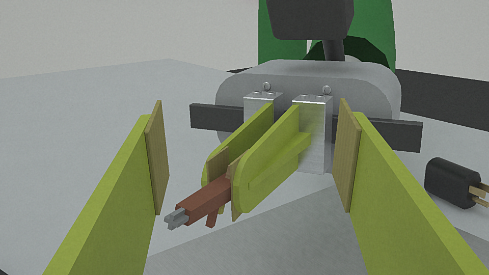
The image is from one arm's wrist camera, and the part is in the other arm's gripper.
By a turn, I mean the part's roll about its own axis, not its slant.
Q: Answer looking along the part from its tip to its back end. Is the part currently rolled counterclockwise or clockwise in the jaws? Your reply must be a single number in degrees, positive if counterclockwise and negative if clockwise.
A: -13

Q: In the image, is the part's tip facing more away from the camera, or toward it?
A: toward
